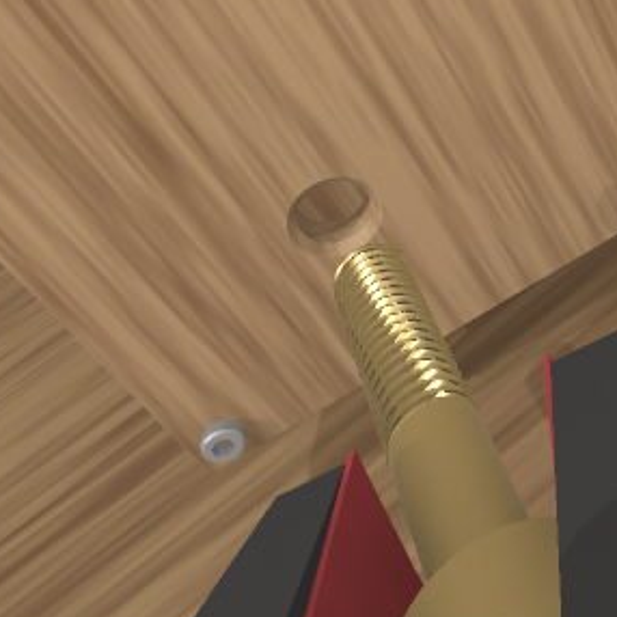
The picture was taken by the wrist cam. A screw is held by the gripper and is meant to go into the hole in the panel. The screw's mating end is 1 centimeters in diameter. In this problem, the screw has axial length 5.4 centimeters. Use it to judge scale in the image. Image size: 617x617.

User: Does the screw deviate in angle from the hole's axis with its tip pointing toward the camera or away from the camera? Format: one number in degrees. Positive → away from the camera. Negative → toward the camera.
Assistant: 7

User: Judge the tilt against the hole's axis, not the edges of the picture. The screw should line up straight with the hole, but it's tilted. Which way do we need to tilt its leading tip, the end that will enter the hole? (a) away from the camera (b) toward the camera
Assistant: b

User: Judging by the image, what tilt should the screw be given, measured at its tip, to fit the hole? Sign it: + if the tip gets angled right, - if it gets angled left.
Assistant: 7°

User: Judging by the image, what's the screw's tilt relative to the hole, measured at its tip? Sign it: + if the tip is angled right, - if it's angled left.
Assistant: -7°
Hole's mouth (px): (335, 218)
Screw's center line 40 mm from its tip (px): (479, 550)
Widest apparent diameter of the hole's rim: 77 px
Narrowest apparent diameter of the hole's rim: 61 px
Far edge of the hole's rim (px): (340, 248)
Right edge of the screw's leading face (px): (406, 265)
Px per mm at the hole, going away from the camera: 5.9
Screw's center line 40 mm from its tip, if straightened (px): (432, 609)
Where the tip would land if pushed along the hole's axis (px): (357, 211)
